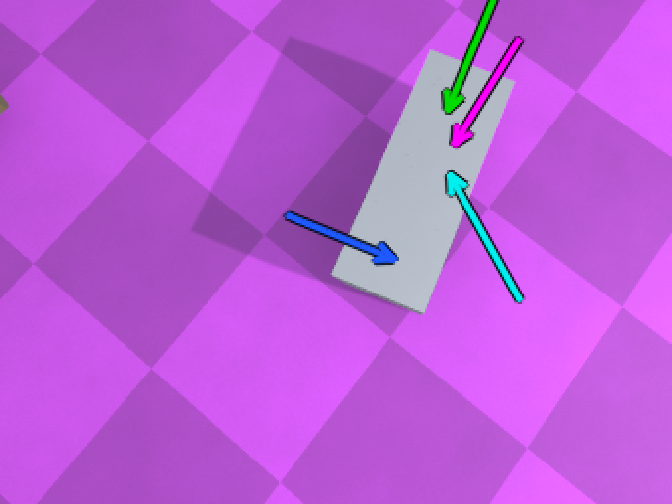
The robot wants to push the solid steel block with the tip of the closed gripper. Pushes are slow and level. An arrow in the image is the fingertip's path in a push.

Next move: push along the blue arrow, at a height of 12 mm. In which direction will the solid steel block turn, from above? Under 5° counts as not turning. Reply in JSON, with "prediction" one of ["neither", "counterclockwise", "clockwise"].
{"prediction": "counterclockwise"}

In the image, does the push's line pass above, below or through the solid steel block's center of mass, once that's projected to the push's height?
Below it

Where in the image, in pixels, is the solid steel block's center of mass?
(425, 189)

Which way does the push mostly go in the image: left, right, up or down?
right
